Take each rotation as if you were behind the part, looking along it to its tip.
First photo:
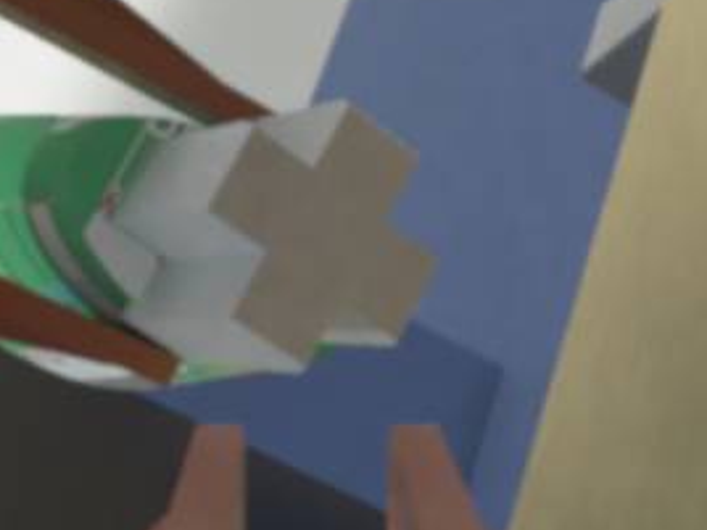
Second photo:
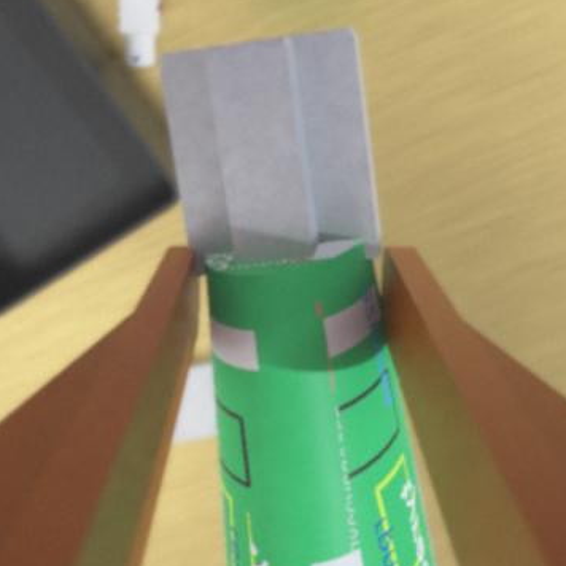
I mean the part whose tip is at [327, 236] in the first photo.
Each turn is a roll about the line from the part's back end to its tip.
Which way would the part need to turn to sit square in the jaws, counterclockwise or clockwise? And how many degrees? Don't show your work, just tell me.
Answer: Clockwise, 7 deg
